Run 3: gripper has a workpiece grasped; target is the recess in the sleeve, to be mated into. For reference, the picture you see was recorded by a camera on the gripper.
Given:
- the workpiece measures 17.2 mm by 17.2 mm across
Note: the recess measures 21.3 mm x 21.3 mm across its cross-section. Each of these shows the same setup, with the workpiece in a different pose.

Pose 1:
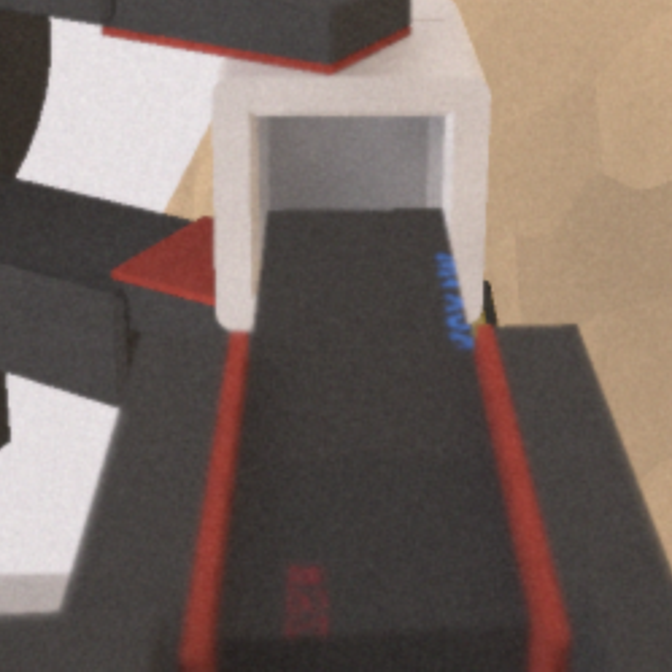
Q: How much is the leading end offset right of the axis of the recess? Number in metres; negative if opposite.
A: 0.0000
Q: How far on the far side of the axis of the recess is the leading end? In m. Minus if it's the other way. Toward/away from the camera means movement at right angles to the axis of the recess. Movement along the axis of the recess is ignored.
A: 0.0000
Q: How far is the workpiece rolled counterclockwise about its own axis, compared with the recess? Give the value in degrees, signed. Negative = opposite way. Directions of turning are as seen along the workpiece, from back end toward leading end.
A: 0
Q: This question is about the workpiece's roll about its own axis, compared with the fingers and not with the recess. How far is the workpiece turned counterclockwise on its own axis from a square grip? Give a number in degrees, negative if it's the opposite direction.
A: 0
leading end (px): (354, 288)
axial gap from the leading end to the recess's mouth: 0.0205 m

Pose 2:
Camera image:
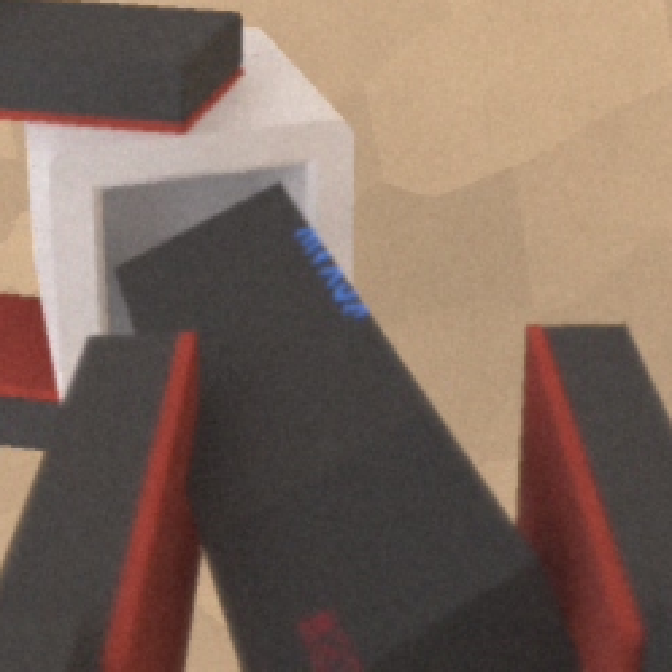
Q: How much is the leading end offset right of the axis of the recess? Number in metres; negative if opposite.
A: +0.0012
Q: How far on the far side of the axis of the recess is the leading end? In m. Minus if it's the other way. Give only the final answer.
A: -0.0026
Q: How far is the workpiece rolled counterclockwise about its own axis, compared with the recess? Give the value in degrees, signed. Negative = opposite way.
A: +23
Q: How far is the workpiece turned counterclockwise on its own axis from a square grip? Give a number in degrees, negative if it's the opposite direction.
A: +23
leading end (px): (234, 293)
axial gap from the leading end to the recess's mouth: 0.0106 m

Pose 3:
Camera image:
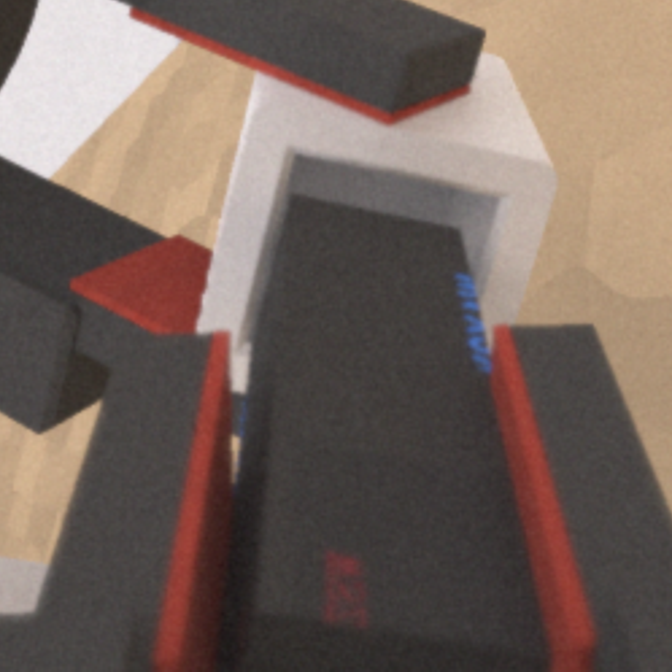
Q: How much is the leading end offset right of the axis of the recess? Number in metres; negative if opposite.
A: -0.0019
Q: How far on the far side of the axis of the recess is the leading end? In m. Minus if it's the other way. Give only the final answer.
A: +0.0005
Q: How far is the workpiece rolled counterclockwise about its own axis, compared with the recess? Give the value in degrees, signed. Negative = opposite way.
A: 0
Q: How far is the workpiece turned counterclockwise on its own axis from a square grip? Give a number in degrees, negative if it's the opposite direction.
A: -14
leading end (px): (355, 288)
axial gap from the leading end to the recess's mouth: 0.0017 m
